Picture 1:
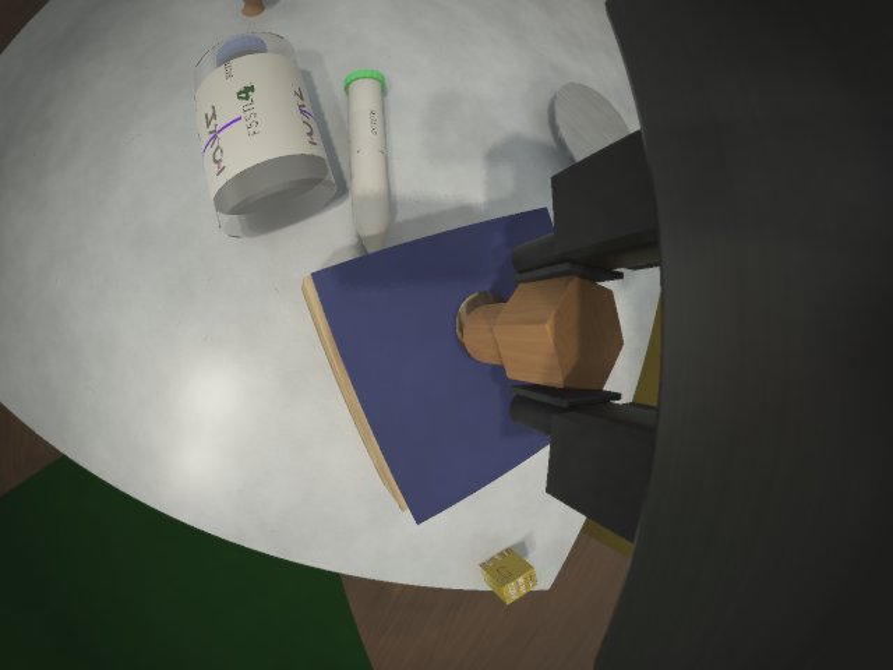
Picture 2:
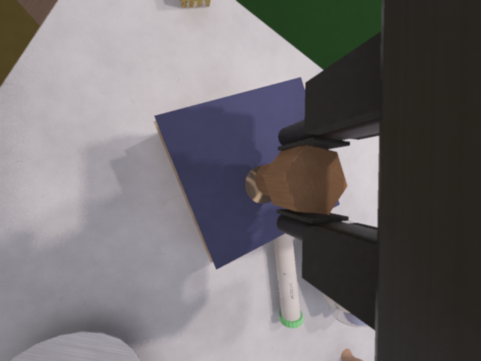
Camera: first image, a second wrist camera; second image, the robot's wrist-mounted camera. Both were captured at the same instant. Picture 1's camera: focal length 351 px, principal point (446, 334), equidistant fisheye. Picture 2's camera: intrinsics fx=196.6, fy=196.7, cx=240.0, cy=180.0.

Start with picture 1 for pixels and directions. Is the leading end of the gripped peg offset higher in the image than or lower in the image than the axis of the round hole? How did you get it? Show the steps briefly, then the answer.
Tip at (485, 333), round hole at (487, 325)
Gap along the axis ≈ 3.4 mm
Pushed straight in, it lands at (481, 333)
Its miss has a component of 8.4 px down in the image
Scale that way ≈ 2.36 px/mm
Offset = 8.4 / 2.36 = 3.6 mm
So: lower
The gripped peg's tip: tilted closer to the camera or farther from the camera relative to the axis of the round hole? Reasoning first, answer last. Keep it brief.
If it were straight, the gripped peg would be seen about 31° from end-on
It's seen about 33° from end-on
Its rear end leans 33 - 31 = 2° farther from the camera, so its tip points closer to the camera
So: closer
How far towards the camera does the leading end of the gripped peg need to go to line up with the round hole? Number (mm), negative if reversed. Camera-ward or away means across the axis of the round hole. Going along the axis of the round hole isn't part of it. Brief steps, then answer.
Picture 1: tip at (485, 333), round hole at (487, 325)
Picture 2: tip at (269, 179), round hole at (263, 184)
Let g be the gap along the axis, d the offset away from picture 1's camera, and s the offset downward in picture 1
s ≈ 3.6 mm
In picture 1 it looks -0.8 mm out along the axis: 0.52 g + 0.85 d - 0.02 s = -0.8
In picture 2 it looks 3.9 mm out along the axis: 0.42 g - 0.91 d - 0.07 s = 3.9
Solving: g = 3.5 mm, d = -3.0 mm
So: -3.0
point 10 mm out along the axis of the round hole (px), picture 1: (500, 325)
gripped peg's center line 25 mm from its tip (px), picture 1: (524, 334)
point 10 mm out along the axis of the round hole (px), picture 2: (269, 184)
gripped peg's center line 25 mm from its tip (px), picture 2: (285, 180)
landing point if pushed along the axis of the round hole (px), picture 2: (267, 179)
